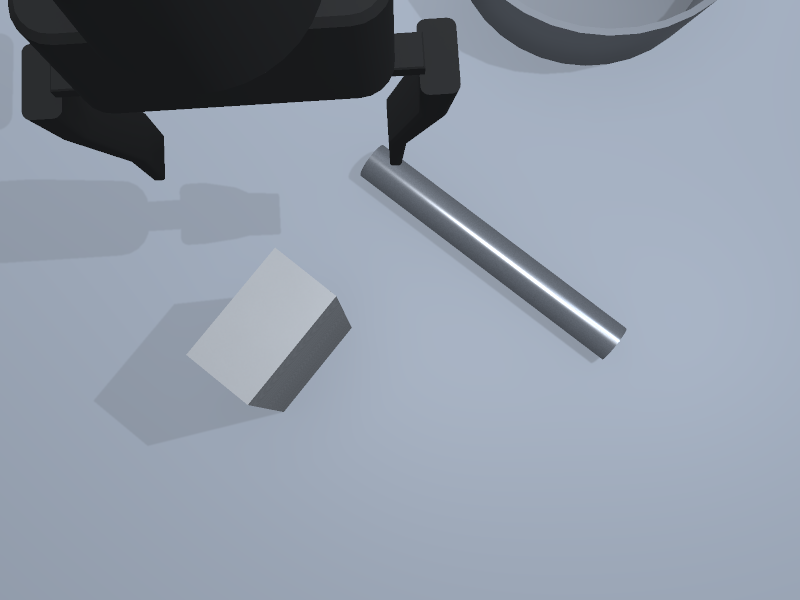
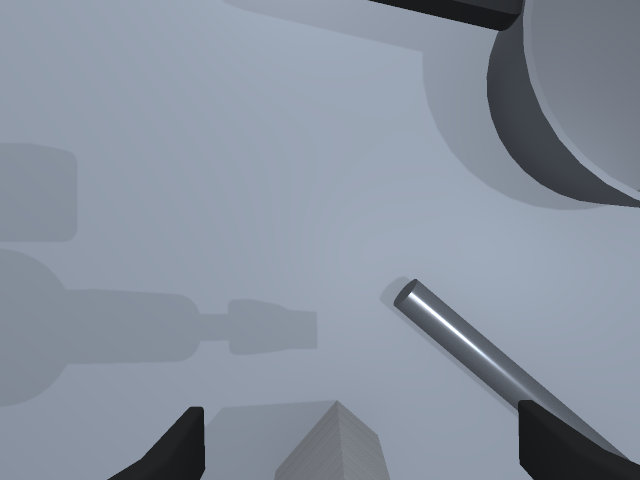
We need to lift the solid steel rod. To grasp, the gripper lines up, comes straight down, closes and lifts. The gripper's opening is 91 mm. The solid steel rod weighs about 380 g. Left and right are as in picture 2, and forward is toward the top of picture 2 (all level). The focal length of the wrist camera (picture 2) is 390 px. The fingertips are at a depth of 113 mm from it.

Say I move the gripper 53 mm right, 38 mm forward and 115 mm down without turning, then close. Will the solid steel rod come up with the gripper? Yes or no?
No

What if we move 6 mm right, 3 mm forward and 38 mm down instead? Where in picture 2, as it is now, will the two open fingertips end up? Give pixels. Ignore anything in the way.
(250, 380) and (485, 376)
